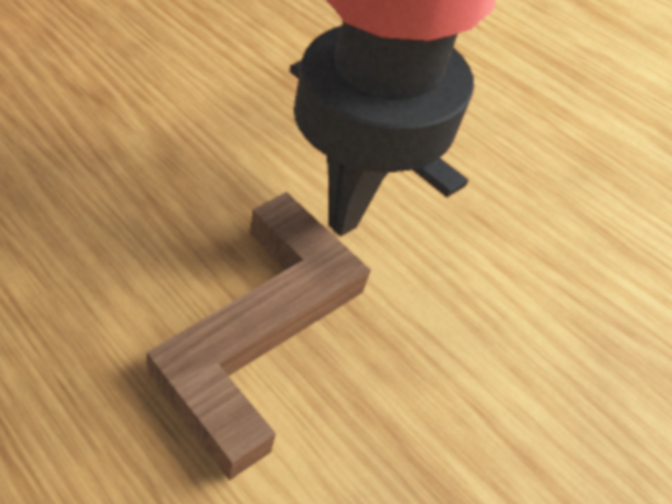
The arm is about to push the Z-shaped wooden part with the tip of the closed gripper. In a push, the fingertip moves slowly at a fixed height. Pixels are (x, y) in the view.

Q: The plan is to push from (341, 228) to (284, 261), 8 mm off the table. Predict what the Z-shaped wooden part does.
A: It slides, and turns counterclockwise by about 5° (seen from above).
